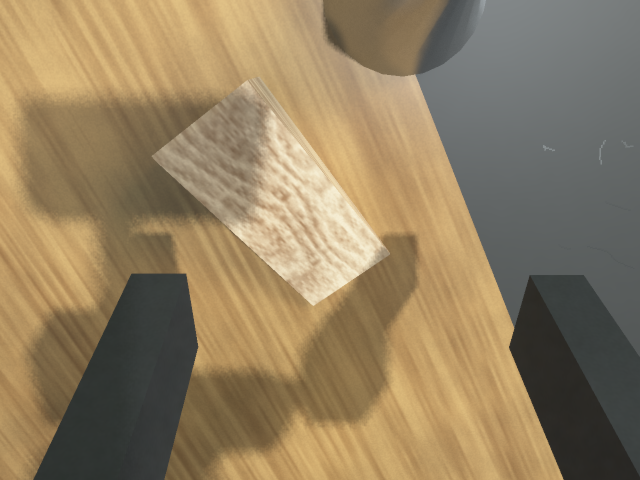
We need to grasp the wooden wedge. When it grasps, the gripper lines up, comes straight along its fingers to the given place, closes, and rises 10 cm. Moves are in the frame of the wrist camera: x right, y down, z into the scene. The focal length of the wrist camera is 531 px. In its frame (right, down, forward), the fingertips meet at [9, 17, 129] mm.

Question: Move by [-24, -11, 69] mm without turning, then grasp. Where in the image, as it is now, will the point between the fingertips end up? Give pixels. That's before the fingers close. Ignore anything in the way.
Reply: [279, 256]

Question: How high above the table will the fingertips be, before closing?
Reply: 11 mm

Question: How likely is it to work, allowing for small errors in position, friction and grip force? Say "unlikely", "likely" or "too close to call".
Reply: unlikely
